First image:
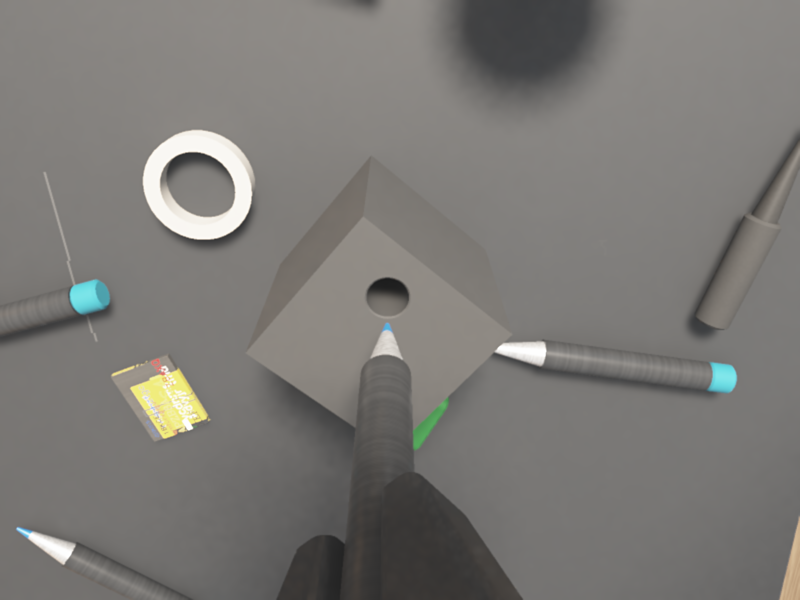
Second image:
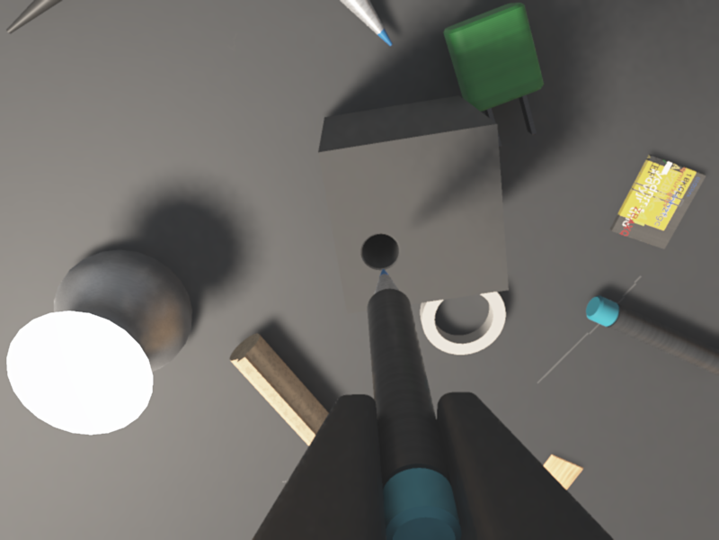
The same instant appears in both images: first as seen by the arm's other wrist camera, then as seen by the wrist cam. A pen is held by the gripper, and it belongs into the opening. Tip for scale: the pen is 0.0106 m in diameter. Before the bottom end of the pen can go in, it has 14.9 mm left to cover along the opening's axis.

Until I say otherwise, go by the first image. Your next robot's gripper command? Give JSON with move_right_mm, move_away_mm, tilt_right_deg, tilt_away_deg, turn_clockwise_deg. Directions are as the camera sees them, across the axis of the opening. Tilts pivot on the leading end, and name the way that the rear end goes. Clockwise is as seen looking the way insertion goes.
{"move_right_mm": -0.1, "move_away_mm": 0.0, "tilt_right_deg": 0, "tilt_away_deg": 0, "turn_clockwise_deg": 0}
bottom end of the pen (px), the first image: [387, 325]
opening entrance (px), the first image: [387, 298]
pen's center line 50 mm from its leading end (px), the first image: [383, 457]
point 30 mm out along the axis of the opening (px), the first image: [386, 356]
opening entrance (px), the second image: [380, 251]
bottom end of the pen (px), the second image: [383, 270]
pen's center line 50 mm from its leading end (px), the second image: [397, 367]
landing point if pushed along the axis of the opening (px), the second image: [380, 251]
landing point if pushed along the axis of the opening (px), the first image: [387, 298]
